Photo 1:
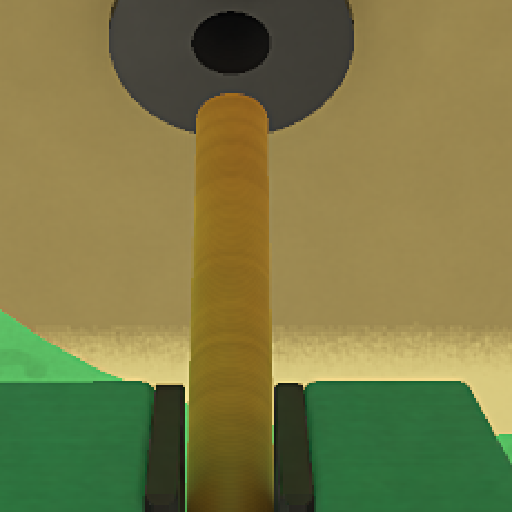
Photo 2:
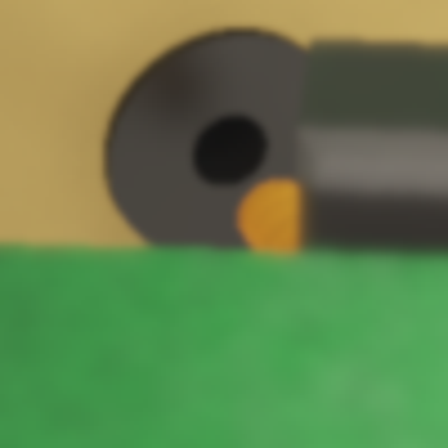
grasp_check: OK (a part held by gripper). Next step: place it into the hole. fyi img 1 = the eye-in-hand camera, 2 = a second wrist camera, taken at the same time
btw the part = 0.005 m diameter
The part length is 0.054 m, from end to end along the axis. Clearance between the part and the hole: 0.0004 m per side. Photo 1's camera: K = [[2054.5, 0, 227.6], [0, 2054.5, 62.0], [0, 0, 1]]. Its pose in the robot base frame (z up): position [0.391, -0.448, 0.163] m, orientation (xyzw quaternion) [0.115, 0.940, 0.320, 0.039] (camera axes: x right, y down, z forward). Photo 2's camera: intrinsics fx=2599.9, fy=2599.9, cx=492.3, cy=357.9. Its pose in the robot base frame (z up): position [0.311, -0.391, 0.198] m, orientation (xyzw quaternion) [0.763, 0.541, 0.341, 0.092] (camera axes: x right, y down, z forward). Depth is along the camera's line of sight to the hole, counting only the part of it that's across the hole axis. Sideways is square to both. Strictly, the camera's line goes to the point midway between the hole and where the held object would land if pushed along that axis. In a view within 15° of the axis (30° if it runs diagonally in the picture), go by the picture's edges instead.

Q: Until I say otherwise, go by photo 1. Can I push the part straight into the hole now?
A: Yes. It's lined up and straight, so push it straight in.
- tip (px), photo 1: (232, 121)
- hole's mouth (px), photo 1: (231, 43)
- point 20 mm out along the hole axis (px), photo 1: (231, 225)
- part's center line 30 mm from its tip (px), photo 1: (230, 445)
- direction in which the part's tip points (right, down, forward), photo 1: [0.00, -0.61, 0.79]
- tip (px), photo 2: (273, 212)
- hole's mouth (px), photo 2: (230, 150)
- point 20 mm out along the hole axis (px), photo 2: (334, 286)
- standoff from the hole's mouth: 9.5 mm
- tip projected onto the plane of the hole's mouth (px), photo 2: (226, 151)
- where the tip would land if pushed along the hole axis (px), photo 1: (231, 40)
